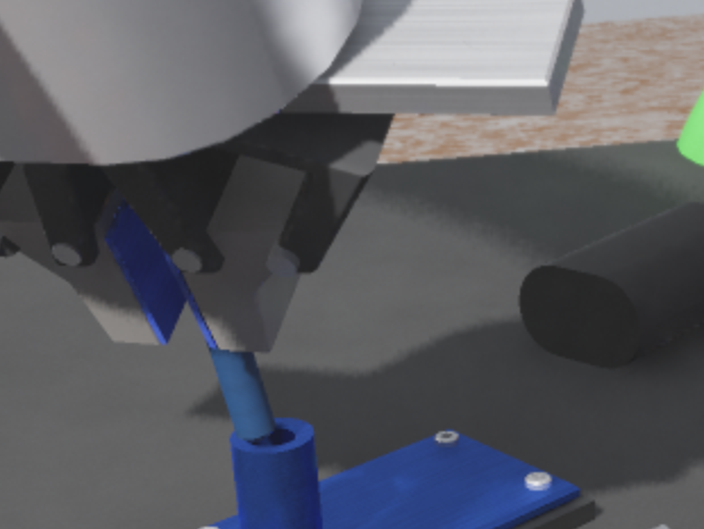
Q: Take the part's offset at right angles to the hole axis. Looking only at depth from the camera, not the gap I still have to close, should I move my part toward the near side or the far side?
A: Toward the far side.
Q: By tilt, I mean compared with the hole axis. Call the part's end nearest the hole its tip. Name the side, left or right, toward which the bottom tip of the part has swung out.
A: right
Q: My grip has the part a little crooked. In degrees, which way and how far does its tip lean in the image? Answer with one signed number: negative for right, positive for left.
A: -10°
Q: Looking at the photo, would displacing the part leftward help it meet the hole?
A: No
